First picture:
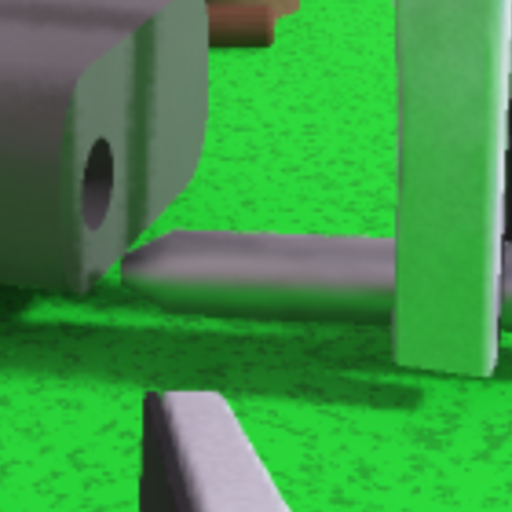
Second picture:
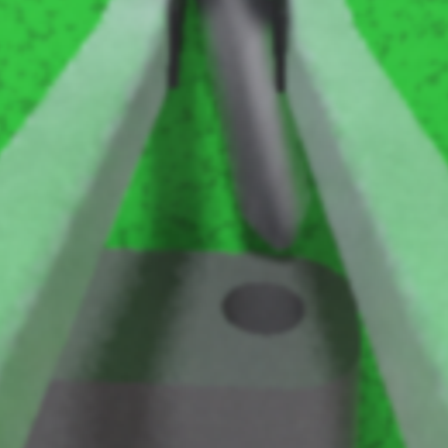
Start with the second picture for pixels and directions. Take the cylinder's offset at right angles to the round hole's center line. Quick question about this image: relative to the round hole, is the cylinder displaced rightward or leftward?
It's displaced rightward.
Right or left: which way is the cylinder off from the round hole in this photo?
It's off to the right.
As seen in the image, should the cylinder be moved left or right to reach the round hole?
Left
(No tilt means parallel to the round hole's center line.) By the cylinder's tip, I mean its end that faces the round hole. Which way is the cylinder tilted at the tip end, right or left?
Right
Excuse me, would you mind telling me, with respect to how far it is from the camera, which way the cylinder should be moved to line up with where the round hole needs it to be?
Nearer the camera
